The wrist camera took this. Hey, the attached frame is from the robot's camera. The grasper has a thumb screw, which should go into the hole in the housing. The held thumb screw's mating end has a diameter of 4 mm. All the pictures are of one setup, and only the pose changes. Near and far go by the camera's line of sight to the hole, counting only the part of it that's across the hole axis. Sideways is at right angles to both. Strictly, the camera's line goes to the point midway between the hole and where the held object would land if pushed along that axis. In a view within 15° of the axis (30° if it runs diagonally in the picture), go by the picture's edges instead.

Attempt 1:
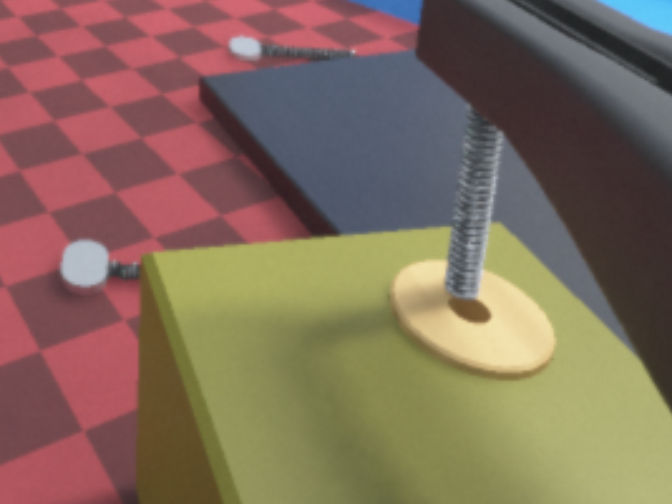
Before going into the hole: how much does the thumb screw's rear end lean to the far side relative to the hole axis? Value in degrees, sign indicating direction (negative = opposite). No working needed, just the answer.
1
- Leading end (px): [461, 289]

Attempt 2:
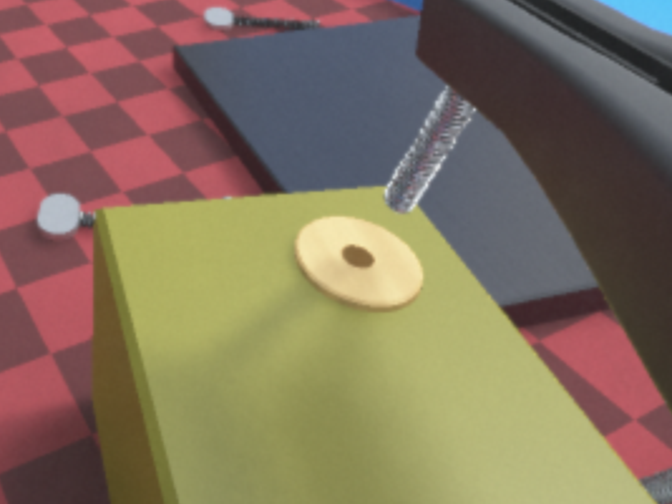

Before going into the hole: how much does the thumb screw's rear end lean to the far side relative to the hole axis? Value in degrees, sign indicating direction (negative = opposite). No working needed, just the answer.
-19
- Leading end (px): [397, 201]

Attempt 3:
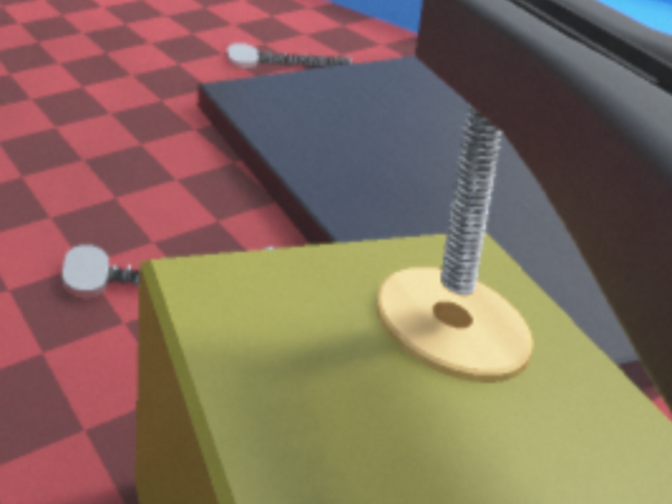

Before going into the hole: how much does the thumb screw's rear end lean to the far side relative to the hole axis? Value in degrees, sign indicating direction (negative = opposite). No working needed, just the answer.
0
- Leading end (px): [456, 285]

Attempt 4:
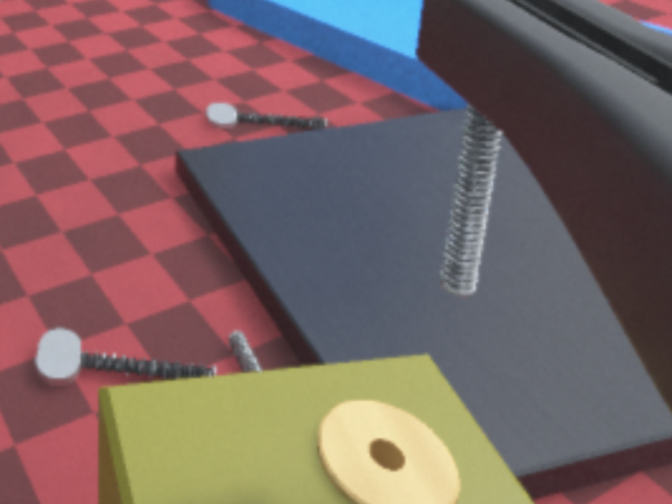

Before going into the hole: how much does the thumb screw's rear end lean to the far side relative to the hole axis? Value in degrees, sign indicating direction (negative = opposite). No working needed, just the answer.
0
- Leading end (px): [456, 285]
